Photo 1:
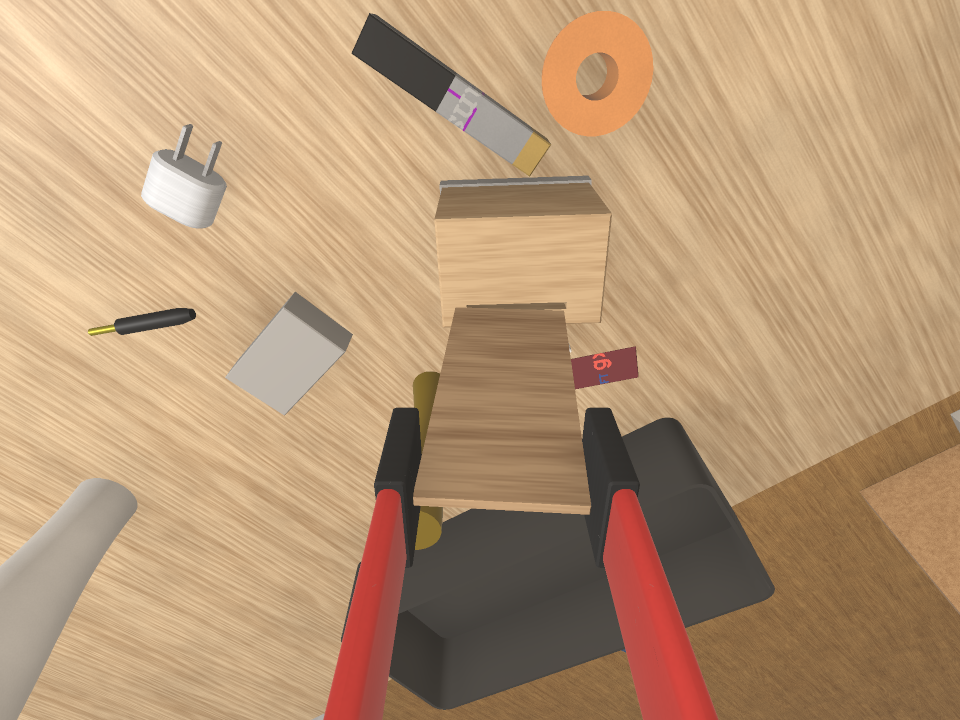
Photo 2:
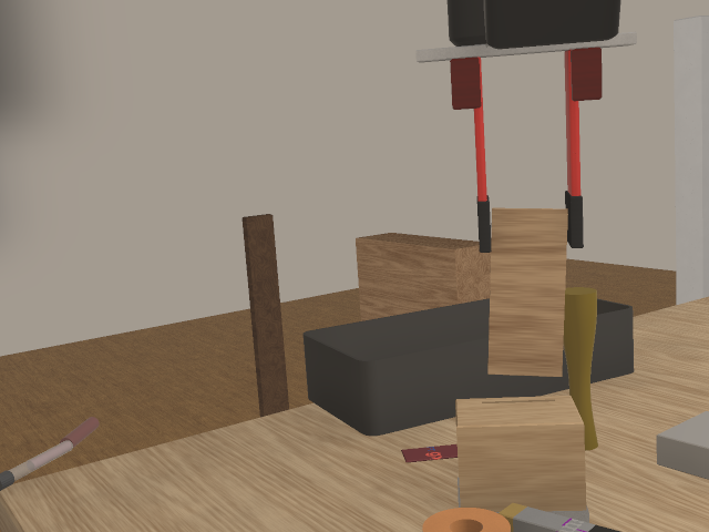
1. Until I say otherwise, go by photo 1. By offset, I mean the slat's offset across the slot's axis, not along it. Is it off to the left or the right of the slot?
left
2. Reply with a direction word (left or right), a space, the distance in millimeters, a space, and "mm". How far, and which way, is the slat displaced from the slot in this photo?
left 3.1 mm
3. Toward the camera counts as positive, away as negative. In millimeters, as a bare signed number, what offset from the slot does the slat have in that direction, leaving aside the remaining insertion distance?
7.1
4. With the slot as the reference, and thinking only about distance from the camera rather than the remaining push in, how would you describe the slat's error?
Closer to the camera than the target
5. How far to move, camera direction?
7.1 mm away from the camera.
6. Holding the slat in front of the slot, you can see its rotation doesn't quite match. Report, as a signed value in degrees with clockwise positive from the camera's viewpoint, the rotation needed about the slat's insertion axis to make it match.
-2 degrees
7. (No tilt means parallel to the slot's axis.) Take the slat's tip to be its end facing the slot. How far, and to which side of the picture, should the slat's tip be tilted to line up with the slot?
4° to the left
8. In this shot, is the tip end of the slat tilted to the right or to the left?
It's tilted to the right.
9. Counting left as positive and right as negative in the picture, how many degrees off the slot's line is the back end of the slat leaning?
4°
